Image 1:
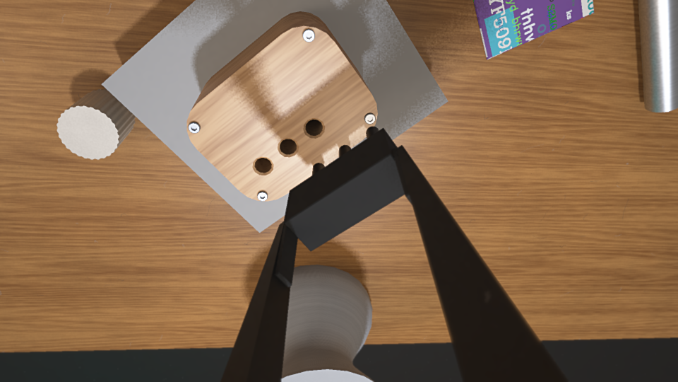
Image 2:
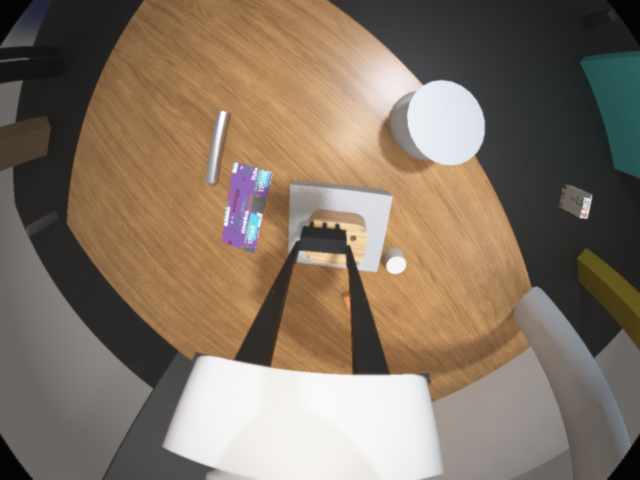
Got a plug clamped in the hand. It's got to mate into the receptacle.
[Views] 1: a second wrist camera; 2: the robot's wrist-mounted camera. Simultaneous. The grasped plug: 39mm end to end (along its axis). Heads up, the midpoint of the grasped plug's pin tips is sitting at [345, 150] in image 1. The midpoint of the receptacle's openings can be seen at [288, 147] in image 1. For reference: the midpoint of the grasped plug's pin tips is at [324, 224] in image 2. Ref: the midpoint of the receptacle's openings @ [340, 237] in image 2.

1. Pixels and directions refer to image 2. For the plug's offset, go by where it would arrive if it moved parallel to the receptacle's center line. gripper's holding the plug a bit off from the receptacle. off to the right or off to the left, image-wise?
to the left
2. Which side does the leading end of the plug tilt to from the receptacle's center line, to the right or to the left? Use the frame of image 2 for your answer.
left
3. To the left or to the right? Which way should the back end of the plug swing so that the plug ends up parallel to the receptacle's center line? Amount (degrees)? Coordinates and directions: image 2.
left, 4°
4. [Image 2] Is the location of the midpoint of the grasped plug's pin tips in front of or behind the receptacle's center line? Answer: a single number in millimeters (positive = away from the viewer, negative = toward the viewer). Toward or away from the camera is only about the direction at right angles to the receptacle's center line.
-11.5
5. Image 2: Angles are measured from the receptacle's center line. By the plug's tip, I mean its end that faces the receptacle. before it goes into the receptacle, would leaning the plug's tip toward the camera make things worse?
yes
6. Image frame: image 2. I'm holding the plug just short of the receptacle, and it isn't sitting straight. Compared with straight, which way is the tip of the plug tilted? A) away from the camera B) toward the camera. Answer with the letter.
B
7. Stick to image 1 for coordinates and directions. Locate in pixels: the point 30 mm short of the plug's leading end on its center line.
[347, 190]
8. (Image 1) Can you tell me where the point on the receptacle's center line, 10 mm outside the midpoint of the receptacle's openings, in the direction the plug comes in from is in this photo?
[288, 159]
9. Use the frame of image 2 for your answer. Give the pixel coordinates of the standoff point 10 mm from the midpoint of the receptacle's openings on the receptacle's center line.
[340, 241]
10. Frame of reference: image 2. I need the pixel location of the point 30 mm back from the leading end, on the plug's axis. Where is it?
[323, 240]
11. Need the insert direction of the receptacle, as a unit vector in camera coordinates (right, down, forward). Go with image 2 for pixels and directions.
[0.12, -0.42, 0.90]
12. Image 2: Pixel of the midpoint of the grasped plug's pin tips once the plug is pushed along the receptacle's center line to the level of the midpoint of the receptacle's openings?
[325, 223]
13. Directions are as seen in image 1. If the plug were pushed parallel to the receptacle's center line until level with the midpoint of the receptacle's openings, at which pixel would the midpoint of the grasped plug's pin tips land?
[343, 146]
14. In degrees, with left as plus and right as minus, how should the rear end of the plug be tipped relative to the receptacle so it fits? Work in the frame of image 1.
-6°
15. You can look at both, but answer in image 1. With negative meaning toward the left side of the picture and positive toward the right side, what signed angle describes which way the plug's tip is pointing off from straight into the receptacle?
+6°
